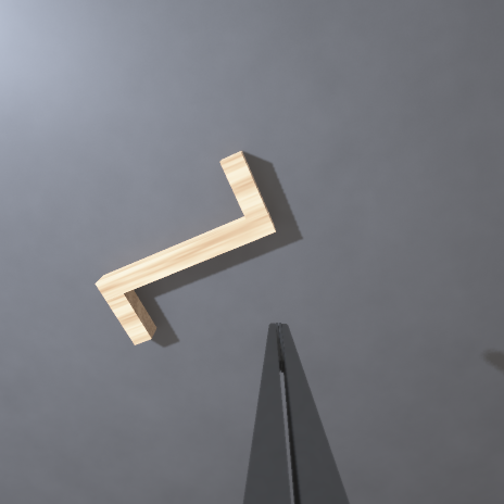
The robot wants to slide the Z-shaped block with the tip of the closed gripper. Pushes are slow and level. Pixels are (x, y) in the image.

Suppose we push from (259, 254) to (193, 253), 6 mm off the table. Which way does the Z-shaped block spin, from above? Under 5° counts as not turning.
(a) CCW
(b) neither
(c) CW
a
